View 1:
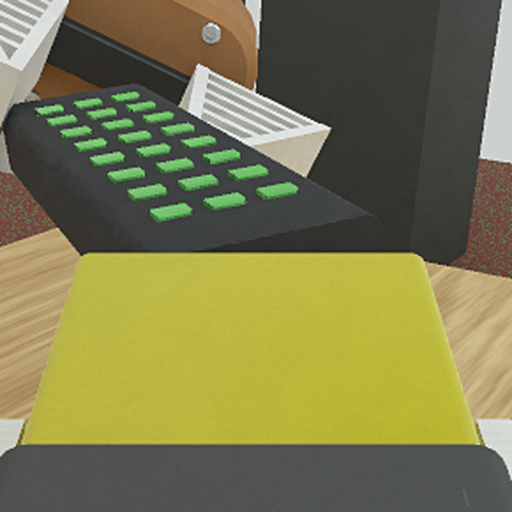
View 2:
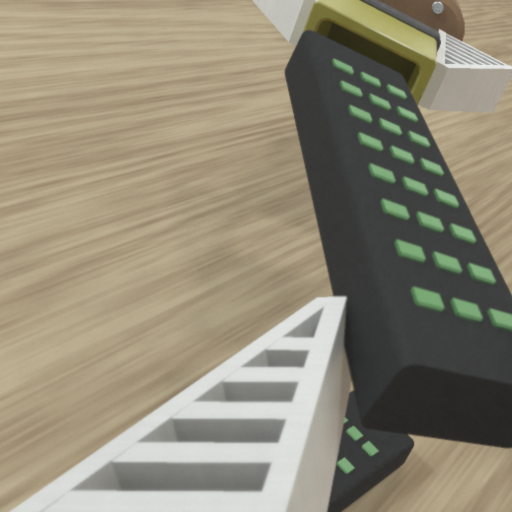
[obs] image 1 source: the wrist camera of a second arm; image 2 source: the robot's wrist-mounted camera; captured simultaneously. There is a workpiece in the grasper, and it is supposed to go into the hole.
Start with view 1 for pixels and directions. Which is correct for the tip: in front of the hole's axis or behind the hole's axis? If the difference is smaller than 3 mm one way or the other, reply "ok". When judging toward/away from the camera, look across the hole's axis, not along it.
ok
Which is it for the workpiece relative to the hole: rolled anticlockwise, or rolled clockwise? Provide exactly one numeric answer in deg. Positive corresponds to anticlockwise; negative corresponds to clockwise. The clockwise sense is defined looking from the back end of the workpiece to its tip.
-5
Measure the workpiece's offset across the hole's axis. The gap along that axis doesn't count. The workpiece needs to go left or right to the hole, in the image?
Left
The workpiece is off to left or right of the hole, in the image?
Right
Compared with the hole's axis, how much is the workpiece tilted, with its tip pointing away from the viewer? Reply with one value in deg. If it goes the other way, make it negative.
-7
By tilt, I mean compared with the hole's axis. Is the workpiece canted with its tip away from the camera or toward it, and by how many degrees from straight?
Tip toward the camera, 7°
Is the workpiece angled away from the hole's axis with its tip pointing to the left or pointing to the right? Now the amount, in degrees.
20 deg right
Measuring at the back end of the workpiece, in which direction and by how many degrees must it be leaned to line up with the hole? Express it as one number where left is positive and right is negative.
-20°
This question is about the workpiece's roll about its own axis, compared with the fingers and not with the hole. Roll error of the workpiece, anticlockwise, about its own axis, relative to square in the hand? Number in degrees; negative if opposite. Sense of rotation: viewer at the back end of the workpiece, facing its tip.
-33
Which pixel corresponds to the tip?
(274,290)
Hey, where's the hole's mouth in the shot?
(250,342)
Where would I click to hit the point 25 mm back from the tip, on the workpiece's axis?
(212,240)
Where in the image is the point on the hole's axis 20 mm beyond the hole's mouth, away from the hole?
(250,270)
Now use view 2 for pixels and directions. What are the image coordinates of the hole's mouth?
(362,67)
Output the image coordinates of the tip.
(345,76)
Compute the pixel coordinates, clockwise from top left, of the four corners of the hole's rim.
(321,17), (422,67), (400,114), (303,67)
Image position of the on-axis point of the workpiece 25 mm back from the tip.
(361,120)
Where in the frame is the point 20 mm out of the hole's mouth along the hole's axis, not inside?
(355,81)
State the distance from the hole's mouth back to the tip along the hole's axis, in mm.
15.8
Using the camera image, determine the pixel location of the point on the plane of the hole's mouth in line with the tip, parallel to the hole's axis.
(352,65)
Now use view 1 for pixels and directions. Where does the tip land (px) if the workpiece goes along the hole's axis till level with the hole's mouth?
(276,349)
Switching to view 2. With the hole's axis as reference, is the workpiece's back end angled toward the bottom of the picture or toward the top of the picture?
down
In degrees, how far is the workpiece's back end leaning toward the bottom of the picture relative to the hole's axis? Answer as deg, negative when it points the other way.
15
